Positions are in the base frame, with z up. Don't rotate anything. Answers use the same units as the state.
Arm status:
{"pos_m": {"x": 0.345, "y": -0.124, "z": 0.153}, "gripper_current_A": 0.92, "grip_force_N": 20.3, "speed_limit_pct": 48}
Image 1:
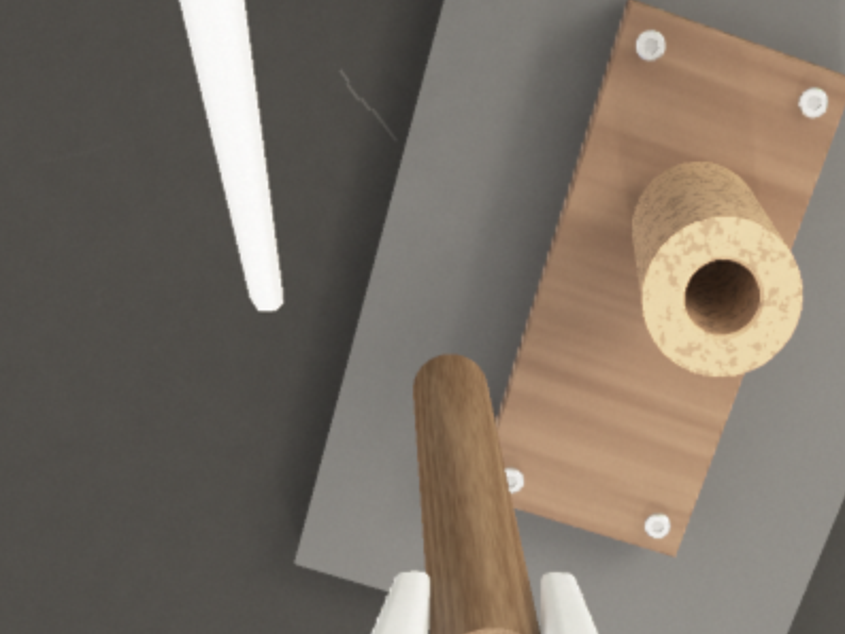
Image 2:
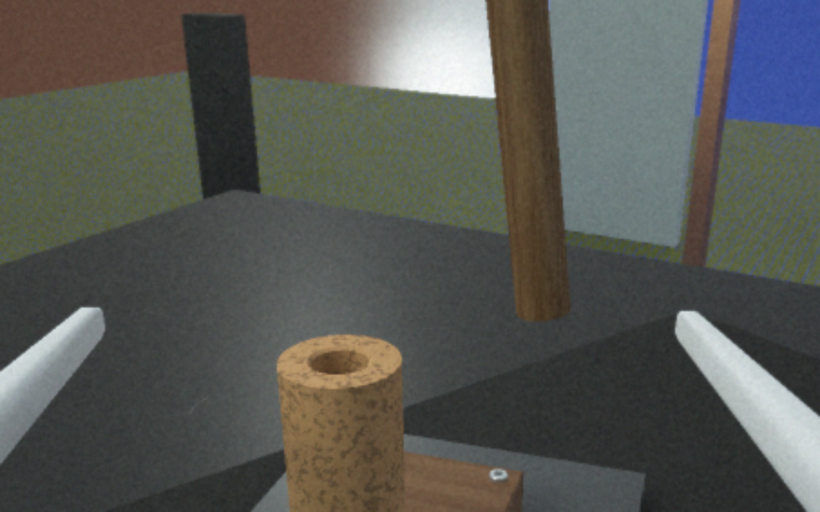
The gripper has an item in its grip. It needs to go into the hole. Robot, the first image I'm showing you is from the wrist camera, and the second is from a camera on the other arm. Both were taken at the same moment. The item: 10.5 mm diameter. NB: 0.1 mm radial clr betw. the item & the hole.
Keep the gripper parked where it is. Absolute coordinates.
{"x": 0.345, "y": -0.124, "z": 0.153}

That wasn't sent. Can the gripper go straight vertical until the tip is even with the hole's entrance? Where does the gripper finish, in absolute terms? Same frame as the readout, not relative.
{"x": 0.345, "y": -0.124, "z": 0.148}
